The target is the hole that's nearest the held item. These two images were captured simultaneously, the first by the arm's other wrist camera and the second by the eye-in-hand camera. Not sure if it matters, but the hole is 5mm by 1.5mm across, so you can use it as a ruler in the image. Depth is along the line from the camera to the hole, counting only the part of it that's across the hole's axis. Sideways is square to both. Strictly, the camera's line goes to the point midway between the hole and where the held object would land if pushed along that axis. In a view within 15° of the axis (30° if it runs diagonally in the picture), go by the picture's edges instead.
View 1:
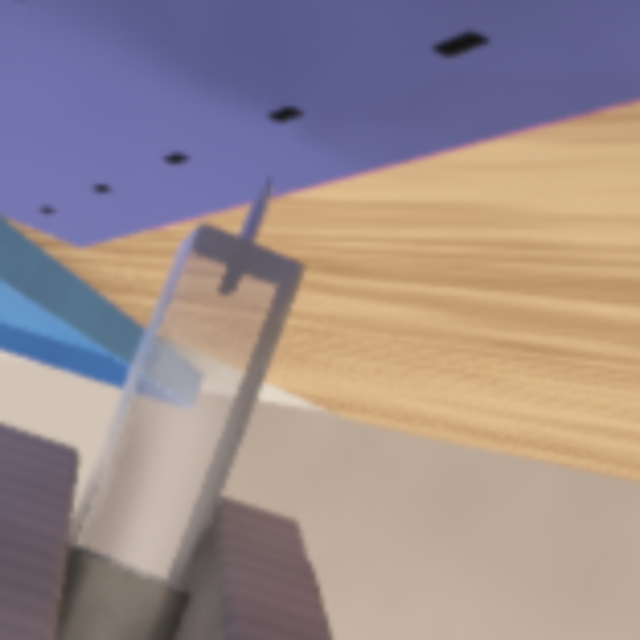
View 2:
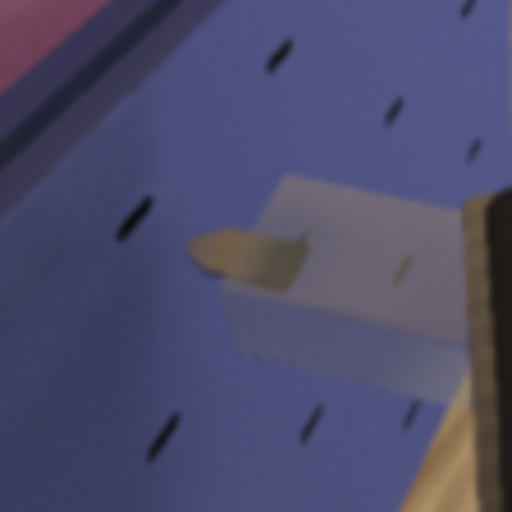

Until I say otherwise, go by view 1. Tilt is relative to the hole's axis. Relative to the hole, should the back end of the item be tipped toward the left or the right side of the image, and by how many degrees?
Toward the right side, 2 degrees
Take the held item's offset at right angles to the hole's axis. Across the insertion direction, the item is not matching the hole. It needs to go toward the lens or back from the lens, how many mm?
Back from the lens, 1.5 mm.
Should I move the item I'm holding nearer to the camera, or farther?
I should move it farther.
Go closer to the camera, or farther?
Farther.
